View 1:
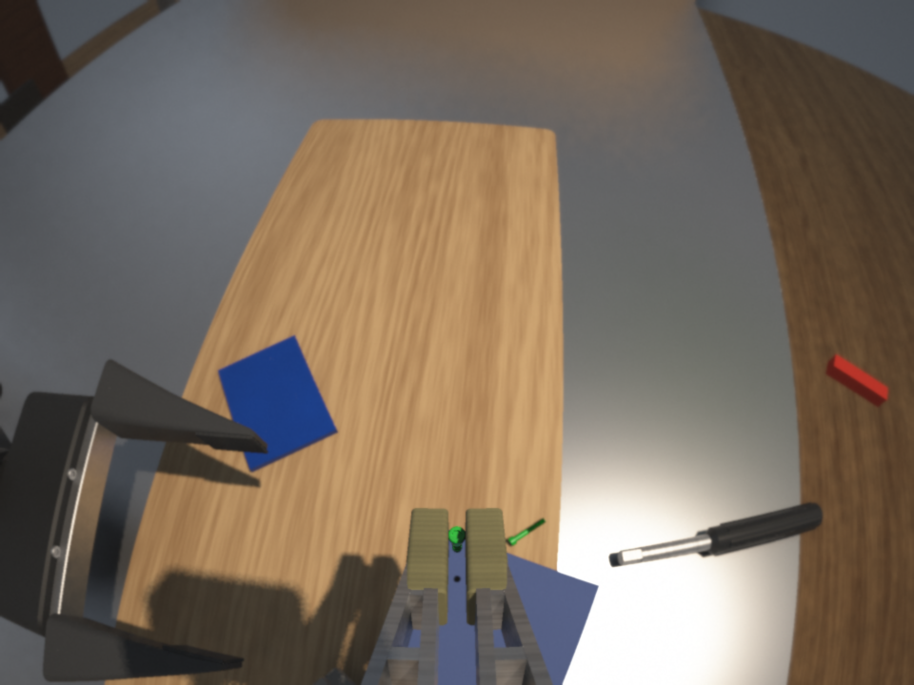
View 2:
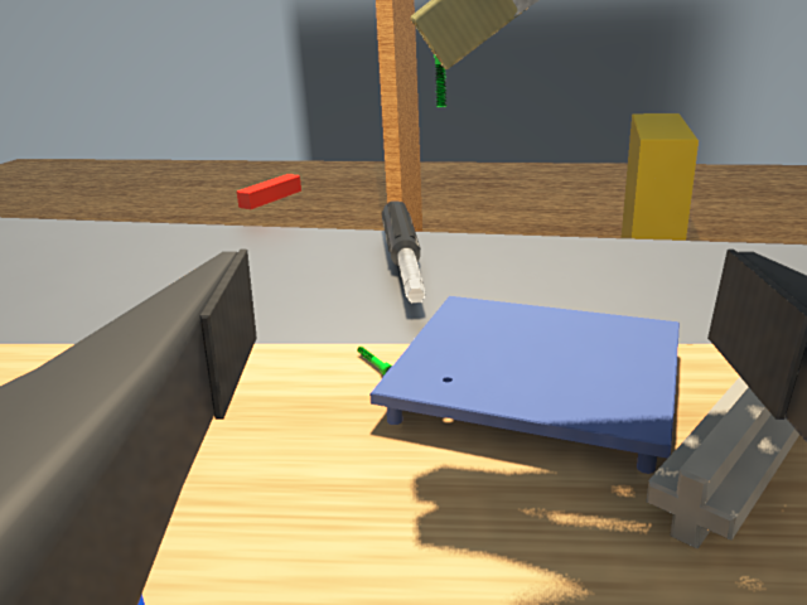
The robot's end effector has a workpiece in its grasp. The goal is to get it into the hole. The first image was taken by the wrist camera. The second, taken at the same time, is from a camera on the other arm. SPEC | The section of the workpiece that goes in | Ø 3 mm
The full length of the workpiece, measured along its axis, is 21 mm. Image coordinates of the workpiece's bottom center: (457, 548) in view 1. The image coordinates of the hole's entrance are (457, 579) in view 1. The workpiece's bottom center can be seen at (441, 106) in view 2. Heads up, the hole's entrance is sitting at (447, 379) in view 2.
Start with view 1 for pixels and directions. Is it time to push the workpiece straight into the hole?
Yes. It's lined up and straight, so slide it straight in.
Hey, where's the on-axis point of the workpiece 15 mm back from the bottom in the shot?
(457, 538)
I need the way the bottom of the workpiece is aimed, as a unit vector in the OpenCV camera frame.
[0.00, 0.55, 0.84]
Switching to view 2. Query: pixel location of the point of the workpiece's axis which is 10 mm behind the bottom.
(440, 66)
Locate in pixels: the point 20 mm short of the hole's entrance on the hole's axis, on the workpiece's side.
(446, 322)
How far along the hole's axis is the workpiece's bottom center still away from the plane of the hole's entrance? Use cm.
8.38 cm
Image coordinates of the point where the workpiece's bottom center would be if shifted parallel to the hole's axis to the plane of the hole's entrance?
(447, 379)
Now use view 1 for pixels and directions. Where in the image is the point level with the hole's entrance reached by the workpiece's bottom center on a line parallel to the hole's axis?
(457, 579)
